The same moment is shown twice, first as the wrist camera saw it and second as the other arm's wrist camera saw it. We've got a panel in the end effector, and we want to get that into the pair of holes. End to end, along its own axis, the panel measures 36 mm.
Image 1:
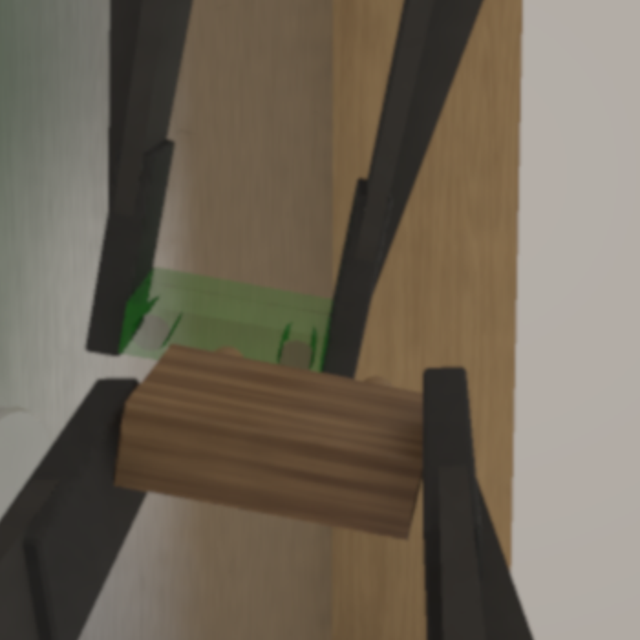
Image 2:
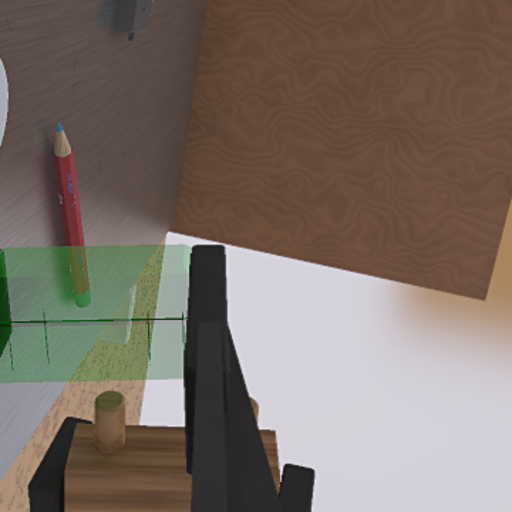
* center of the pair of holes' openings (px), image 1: (223, 345)
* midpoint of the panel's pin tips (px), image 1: (302, 376)
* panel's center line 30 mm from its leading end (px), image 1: (275, 455)
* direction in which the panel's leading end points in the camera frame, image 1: [-0.02, -0.17, 0.99]
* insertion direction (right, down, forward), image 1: [-0.08, -0.19, 0.98]
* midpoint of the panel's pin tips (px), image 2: (177, 401)
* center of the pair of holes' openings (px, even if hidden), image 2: (99, 363)
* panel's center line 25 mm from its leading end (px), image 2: (172, 500)
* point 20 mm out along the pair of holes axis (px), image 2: (105, 446)
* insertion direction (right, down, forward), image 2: [-0.01, -0.96, -0.29]
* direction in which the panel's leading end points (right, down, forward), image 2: [0.06, -0.96, -0.29]
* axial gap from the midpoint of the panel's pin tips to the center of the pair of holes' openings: 9.0 mm
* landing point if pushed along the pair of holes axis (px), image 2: (175, 363)
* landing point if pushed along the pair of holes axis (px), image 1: (305, 357)
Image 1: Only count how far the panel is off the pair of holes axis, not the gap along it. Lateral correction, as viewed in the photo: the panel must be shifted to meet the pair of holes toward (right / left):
Left
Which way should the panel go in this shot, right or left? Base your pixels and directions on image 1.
It should go left.
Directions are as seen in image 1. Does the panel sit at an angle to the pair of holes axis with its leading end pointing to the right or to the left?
right
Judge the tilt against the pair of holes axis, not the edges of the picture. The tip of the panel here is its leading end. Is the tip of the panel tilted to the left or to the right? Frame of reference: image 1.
The tip is tilted to the right.
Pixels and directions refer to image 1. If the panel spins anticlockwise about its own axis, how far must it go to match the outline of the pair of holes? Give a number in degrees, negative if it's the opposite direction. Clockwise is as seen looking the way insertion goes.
0
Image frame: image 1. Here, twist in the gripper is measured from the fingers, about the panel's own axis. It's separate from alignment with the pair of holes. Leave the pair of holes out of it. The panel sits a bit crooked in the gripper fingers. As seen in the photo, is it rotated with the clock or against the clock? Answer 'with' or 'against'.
with
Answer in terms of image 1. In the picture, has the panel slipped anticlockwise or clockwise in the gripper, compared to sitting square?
clockwise
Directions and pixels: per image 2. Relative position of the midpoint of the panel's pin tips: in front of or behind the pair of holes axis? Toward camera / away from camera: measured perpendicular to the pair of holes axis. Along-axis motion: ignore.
in front
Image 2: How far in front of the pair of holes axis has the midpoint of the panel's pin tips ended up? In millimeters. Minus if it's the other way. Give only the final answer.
2.4
